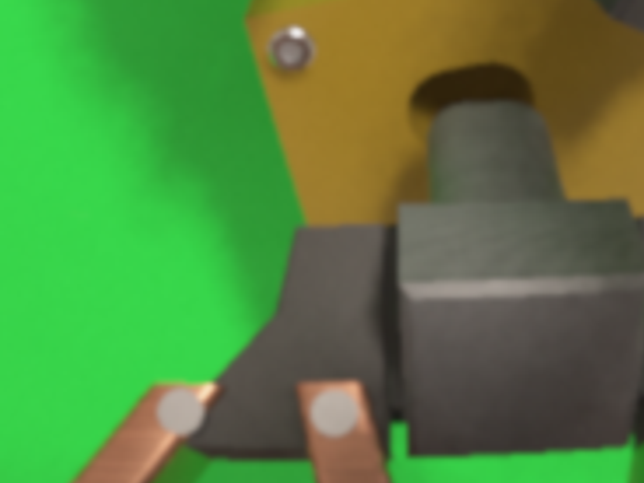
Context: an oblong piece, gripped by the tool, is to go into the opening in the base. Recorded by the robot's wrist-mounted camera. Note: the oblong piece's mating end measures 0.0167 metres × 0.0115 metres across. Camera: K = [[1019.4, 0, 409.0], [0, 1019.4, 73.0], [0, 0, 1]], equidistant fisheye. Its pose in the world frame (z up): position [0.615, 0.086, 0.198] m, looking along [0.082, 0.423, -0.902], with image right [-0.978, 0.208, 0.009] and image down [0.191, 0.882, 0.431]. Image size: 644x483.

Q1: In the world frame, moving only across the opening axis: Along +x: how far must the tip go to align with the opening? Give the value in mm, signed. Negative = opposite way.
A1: 2
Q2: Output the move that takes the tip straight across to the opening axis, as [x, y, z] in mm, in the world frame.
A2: [1.7, 0.0, 0.0]
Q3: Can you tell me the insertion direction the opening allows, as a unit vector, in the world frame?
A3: [0.00, 0.00, -1.00]
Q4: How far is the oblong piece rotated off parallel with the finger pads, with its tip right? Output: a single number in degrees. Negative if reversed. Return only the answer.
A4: 0
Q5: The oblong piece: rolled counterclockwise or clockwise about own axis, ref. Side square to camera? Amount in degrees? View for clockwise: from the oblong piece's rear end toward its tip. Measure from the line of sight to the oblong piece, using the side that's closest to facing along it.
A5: Clockwise, 8 degrees
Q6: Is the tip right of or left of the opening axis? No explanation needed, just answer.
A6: Right
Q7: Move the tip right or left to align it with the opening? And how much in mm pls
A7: Left, 2 mm
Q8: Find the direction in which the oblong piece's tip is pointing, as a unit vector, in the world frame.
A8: [0.00, 0.00, -1.00]
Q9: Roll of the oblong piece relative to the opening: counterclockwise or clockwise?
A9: Clockwise
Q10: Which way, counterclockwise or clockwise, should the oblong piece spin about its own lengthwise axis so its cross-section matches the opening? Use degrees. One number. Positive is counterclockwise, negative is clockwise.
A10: 11
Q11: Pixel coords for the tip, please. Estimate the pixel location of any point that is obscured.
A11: (488, 140)
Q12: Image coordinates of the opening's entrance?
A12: (471, 108)
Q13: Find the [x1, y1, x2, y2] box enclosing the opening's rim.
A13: [407, 62, 535, 151]
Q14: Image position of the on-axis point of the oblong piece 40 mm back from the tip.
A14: (517, 331)
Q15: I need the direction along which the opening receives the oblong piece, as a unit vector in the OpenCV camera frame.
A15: [-0.01, -0.43, 0.90]
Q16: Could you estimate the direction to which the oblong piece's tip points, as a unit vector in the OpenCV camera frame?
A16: [-0.01, -0.43, 0.90]
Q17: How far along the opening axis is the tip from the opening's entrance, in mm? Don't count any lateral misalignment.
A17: 10 mm
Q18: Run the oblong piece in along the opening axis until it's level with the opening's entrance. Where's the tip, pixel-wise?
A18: (482, 105)
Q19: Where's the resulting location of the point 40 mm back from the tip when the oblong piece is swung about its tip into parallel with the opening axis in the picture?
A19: (517, 331)
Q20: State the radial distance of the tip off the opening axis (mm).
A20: 2 mm
